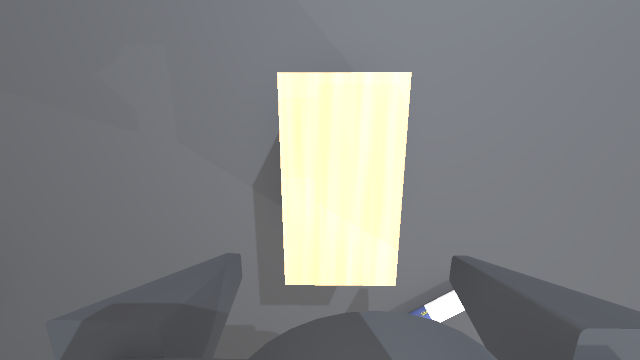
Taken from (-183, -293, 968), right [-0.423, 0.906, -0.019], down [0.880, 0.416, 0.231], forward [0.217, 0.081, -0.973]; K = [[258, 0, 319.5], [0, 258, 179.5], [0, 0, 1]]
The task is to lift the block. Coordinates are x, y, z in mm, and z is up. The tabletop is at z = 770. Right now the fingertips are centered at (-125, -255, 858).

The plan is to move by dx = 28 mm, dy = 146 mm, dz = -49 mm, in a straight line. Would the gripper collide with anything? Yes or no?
Yes

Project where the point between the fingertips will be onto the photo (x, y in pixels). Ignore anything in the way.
(502, 338)

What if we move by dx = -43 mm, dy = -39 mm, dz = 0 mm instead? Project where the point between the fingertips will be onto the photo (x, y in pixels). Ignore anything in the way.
(308, 149)

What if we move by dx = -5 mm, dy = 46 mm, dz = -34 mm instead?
(412, 258)

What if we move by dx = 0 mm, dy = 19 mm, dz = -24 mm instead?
(371, 255)

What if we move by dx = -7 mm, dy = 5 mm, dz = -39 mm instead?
(352, 225)

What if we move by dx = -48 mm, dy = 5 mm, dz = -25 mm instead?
(390, 172)

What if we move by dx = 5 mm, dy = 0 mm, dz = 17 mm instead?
(343, 299)

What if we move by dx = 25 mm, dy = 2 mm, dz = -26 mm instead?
(325, 277)
